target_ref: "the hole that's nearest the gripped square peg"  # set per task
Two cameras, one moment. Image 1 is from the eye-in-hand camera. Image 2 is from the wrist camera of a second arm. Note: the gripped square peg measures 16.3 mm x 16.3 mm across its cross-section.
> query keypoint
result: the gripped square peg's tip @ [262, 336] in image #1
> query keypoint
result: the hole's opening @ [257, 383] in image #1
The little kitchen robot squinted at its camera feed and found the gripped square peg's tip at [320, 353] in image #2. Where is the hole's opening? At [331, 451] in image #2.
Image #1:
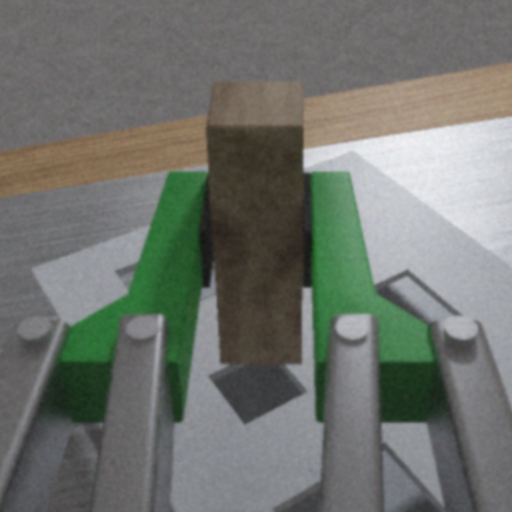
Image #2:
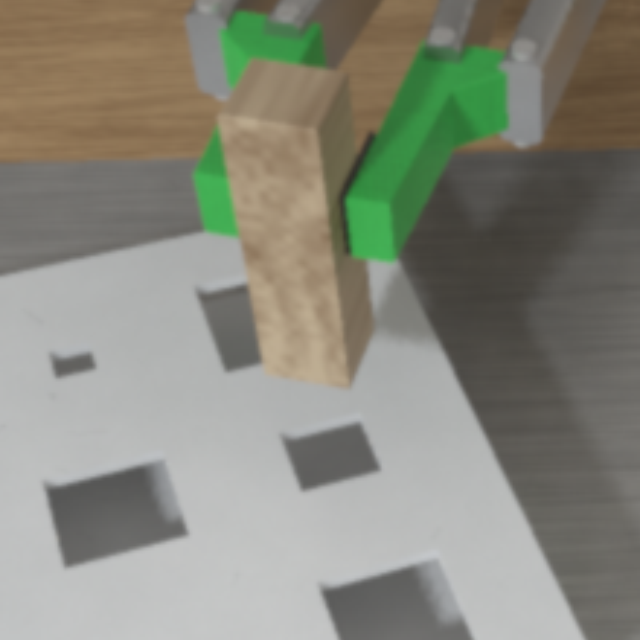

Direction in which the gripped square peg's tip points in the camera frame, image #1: [0.00, 0.86, 0.51]
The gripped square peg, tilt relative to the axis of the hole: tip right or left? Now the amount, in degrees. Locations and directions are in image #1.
0.0 degrees
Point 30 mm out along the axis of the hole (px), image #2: [314, 336]
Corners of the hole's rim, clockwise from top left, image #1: [207, 375], [269, 346], [308, 391], [244, 425]
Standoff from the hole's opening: 20.2 mm
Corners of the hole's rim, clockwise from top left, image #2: [278, 433], [359, 412], [384, 470], [301, 491]
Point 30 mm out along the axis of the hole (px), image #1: [254, 282]
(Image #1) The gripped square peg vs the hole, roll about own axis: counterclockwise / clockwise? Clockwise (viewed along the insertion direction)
Clockwise
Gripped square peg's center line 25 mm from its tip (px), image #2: [305, 247]
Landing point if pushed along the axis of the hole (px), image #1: [264, 403]
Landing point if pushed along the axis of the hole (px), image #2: [331, 429]
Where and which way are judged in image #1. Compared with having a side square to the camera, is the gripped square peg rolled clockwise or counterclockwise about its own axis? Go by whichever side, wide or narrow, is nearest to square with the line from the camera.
Clockwise
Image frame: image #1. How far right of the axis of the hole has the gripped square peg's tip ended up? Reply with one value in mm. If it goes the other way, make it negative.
1.4
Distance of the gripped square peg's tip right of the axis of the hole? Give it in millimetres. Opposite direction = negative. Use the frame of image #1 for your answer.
1.4
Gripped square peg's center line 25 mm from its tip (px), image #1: [260, 241]
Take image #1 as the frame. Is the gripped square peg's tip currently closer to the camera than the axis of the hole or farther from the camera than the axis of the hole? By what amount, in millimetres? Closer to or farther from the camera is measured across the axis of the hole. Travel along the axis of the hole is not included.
5.8 mm closer
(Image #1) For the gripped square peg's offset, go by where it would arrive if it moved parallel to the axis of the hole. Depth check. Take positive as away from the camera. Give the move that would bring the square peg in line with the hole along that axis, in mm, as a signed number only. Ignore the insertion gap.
+5.8
